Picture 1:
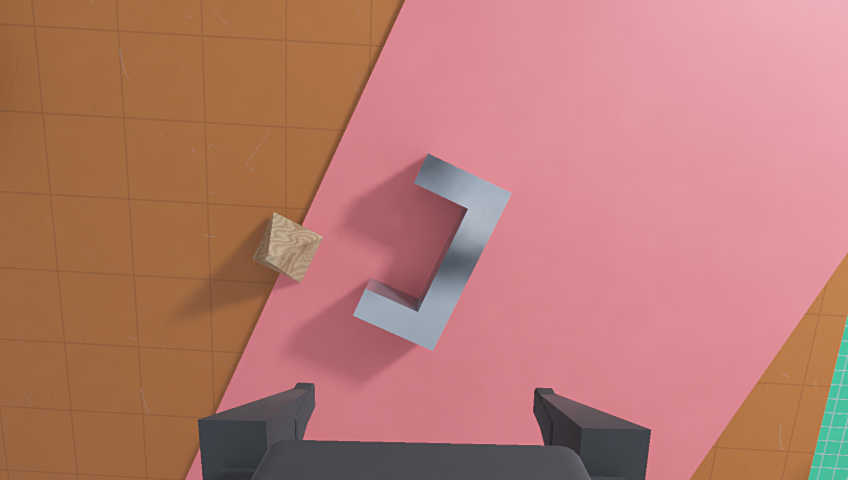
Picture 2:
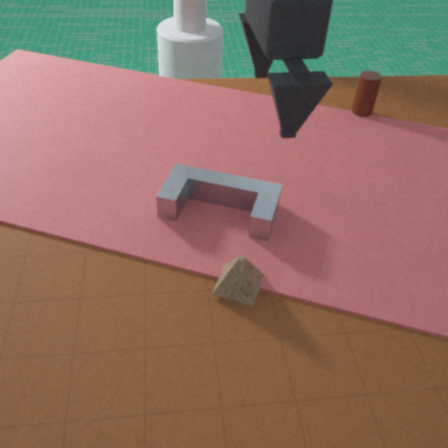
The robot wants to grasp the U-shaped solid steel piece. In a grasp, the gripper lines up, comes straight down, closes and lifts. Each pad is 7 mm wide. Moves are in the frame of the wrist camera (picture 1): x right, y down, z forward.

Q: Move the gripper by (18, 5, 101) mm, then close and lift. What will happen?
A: A finger catches its edge, and pushes it aside.

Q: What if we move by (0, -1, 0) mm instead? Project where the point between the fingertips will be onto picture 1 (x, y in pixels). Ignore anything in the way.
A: (424, 394)

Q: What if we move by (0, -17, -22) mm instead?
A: (424, 367)
